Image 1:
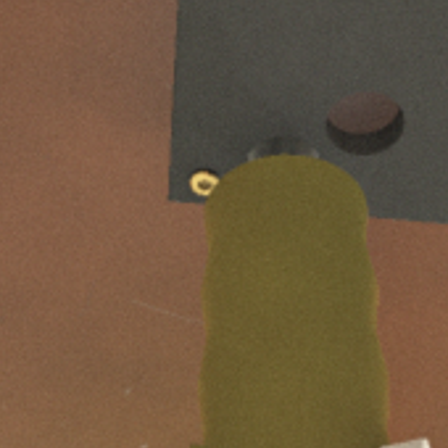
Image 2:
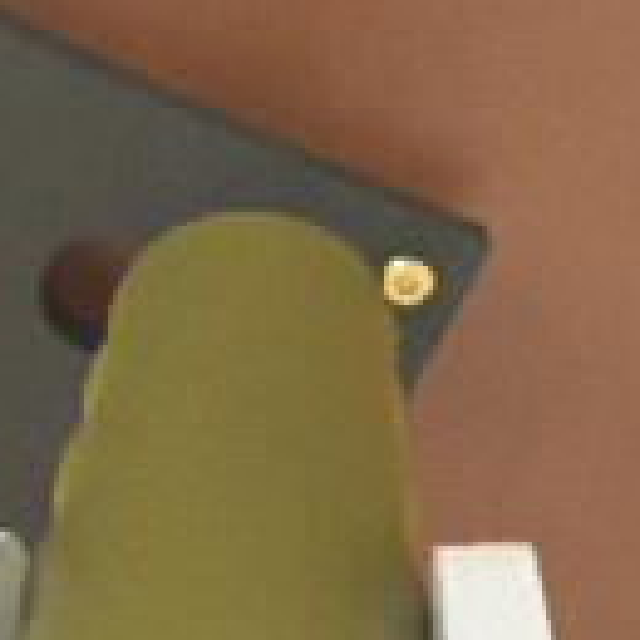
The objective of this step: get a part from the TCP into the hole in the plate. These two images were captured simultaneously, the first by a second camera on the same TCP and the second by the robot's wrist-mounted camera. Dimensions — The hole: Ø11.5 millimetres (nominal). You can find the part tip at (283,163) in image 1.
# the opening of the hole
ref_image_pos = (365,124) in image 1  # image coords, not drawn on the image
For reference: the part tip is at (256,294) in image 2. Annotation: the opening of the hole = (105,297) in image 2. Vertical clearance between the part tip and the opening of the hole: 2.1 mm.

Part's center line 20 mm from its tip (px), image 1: (288,267)
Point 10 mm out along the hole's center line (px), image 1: (371,169)
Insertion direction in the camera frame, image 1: [0.02, -0.75, 0.67]
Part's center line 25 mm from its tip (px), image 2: (244,421)
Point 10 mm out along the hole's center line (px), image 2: (90,346)
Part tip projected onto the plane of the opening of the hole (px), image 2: (257,284)
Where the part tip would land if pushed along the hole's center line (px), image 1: (282,154)

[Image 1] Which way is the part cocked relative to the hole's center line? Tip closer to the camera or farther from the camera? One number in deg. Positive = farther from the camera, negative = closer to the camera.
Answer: -2

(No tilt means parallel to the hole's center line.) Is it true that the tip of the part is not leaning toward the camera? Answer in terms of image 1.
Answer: No

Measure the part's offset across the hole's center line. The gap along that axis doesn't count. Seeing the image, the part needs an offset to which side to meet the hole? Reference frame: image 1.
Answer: The right

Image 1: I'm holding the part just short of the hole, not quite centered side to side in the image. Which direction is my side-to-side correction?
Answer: Rightward.

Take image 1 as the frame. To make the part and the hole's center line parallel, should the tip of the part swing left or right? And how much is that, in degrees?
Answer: 1° right

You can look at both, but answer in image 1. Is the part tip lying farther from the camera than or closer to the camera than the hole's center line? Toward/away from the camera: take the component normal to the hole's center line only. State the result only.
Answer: Farther

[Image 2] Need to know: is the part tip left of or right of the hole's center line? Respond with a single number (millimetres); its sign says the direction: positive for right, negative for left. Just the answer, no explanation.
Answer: +12.4

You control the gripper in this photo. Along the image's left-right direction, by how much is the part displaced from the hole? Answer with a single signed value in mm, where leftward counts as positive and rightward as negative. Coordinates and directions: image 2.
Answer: -12.4 mm
